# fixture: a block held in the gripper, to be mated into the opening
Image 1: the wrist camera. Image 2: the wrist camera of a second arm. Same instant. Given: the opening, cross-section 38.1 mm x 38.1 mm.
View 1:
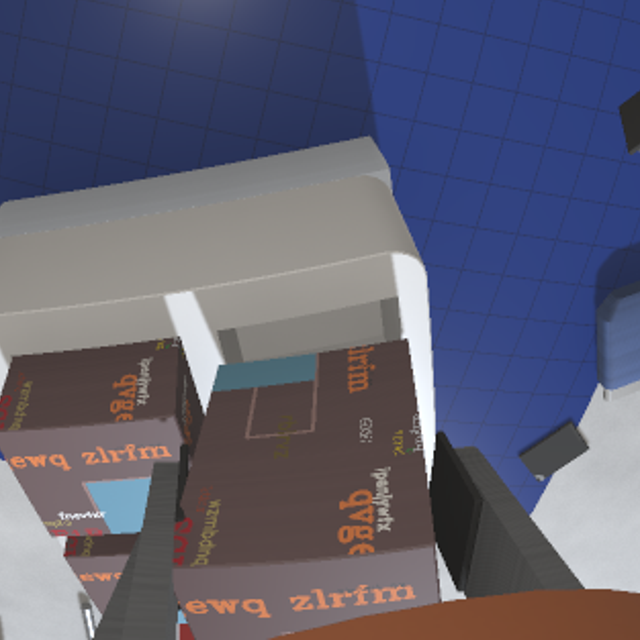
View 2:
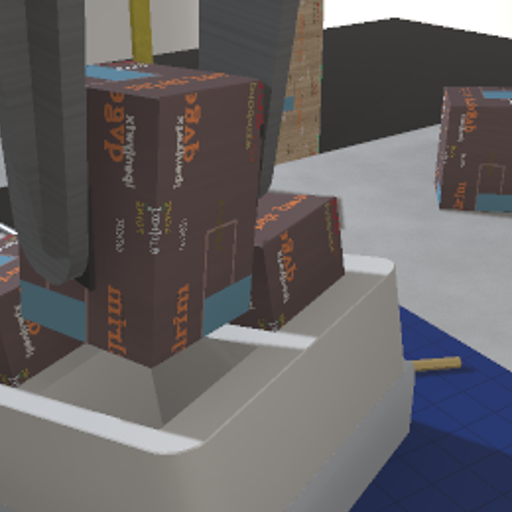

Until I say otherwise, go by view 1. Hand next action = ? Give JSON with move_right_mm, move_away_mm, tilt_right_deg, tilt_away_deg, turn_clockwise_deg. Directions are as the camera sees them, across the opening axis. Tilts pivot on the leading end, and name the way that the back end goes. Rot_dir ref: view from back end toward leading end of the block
{"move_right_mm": 0.0, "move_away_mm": 0.3, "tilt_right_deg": 7, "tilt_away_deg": 10, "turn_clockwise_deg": 2}
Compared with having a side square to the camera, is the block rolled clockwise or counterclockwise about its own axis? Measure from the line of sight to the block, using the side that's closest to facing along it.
Counterclockwise
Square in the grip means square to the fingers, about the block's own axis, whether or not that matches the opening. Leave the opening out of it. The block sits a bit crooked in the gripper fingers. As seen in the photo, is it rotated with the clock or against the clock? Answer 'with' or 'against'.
against
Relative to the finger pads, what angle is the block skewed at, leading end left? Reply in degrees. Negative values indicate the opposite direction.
-9
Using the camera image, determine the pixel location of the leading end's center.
(327, 424)
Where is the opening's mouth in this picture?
(319, 378)
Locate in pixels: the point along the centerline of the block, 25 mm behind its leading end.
(323, 507)
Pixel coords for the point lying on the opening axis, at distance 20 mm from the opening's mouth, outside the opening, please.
(331, 443)
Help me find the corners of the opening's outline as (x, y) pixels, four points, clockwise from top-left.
(216, 330), (398, 296), (408, 416), (249, 446)
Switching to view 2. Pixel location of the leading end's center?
(138, 314)
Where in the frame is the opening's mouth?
(149, 370)
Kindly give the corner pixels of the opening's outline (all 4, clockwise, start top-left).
(36, 394), (141, 324), (258, 346), (158, 430)
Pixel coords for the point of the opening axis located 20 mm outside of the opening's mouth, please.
(132, 294)
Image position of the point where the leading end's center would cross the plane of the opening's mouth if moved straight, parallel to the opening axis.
(150, 370)
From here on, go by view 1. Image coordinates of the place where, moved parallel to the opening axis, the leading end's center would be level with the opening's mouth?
(319, 377)
